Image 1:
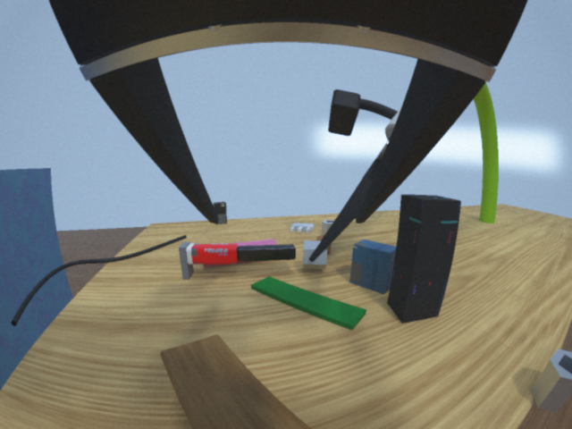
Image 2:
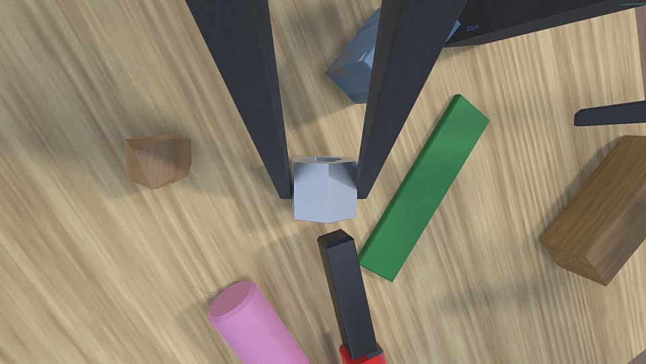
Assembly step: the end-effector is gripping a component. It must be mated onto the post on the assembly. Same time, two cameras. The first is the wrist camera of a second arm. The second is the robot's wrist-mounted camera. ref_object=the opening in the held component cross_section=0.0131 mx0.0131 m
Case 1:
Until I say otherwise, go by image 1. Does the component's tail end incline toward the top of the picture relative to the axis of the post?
No
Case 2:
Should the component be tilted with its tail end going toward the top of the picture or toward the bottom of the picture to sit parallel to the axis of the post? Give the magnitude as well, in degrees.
5° up
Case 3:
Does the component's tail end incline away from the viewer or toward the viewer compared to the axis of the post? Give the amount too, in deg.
13° toward
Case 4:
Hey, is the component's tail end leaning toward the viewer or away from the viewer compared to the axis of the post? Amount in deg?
13° toward
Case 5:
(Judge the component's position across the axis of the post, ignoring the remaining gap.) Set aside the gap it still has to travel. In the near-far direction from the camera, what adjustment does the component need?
Move it nearer the camera.
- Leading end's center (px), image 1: (303, 254)
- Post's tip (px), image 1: (294, 251)
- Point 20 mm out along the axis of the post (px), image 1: (314, 250)
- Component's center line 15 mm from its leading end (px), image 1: (318, 255)
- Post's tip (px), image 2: (334, 235)
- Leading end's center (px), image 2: (323, 214)
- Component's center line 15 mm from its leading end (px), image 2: (323, 178)
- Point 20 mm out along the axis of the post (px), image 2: (323, 191)
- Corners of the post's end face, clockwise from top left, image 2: (318, 236), (340, 228), (350, 235), (326, 244)
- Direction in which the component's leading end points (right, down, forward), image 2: [0.00, 0.98, 0.19]
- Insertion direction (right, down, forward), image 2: [0.22, 0.94, 0.26]
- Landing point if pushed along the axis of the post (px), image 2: (328, 234)
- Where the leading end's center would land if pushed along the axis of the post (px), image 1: (294, 254)
